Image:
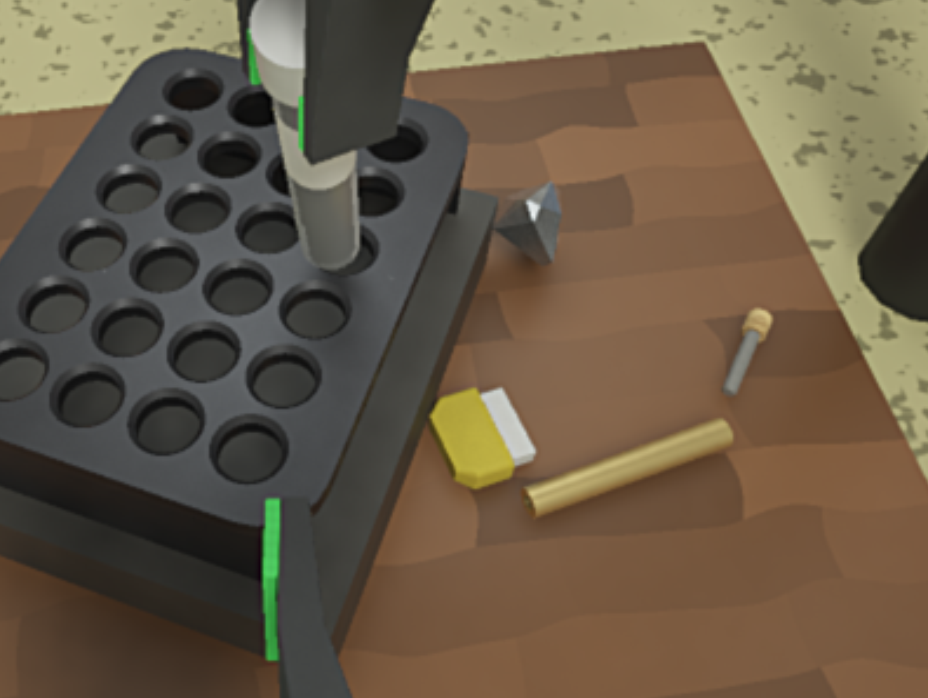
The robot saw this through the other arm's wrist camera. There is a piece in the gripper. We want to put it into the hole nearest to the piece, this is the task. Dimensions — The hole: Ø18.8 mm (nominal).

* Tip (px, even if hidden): [330, 243]
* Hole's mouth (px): [344, 248]
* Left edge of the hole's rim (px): [314, 248]
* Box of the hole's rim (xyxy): [314, 225, 373, 270]
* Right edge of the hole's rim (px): [373, 247]
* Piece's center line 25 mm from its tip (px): [325, 206]
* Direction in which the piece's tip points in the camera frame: [0.07, 0.27, 0.96]
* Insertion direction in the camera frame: [0.04, 0.53, 0.85]
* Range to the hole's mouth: 31.1 cm
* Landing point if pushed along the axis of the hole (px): [330, 265]
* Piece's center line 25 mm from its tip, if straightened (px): [329, 186]

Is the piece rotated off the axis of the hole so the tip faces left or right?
Right

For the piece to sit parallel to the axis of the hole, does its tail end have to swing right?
Yes

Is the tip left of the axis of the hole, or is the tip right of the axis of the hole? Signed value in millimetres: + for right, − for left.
-4.3

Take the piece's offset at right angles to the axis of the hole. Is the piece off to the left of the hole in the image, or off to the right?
It's off to the left.

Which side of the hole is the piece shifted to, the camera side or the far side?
The camera side, 7.1 mm.

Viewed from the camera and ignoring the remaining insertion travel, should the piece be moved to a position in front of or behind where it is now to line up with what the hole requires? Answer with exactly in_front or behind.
behind

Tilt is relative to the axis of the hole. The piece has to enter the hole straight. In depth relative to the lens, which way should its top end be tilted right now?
Away from the lens

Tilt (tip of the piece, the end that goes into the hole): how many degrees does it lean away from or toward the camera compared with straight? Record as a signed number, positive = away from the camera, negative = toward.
16°
